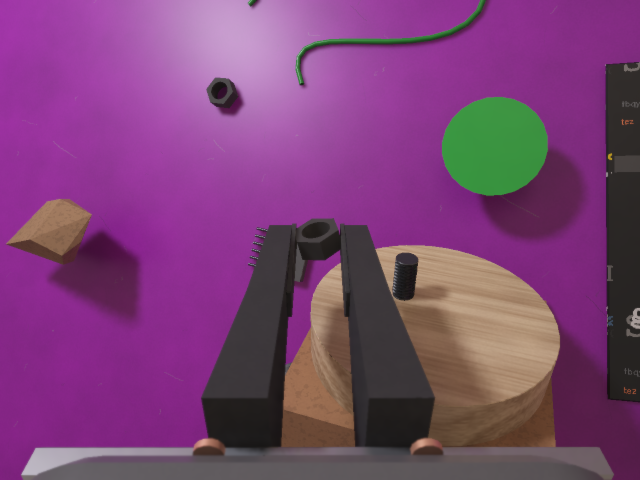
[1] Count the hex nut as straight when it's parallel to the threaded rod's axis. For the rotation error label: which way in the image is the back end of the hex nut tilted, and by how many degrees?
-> Left, 13.3°

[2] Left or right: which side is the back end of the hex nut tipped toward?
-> Left

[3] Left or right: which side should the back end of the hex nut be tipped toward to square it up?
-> Right

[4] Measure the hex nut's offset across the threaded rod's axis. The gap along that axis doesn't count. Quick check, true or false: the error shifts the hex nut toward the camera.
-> True

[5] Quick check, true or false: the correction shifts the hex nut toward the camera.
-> False

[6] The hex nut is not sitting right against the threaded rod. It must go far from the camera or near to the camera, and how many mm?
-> Far from the camera, by 14.9 mm.

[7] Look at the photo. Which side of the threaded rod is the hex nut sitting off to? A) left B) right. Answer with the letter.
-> A

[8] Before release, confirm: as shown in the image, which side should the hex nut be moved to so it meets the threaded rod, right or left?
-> Right

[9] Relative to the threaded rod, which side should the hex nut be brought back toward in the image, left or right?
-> Right
